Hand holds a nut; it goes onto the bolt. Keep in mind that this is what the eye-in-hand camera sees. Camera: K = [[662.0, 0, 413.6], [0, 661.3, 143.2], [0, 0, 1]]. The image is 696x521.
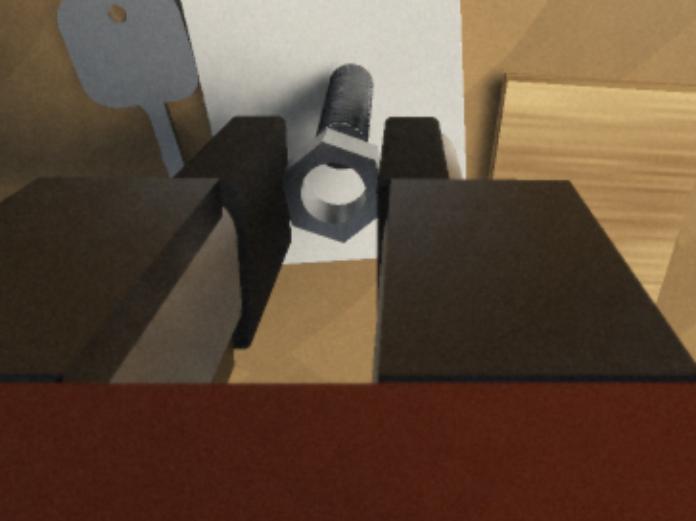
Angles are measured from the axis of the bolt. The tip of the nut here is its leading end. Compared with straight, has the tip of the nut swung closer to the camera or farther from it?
farther
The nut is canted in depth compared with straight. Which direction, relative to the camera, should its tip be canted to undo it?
Toward the camera
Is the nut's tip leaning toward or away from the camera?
It's leaning away from the camera.
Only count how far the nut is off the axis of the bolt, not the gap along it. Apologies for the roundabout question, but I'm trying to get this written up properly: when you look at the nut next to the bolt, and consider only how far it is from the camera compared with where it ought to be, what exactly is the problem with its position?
It's too far from the camera
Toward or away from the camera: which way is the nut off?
Away from the camera
